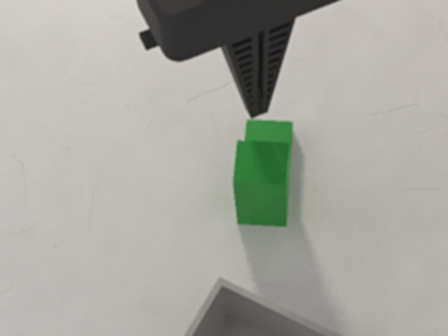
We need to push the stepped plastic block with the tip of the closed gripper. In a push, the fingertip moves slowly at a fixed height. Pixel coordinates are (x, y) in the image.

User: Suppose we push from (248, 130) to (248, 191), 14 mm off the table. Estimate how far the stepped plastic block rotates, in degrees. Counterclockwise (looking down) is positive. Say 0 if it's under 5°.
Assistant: 30

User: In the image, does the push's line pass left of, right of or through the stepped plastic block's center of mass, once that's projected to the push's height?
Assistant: Left of it

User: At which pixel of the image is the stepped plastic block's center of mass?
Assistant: (263, 177)

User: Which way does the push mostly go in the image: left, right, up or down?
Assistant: down
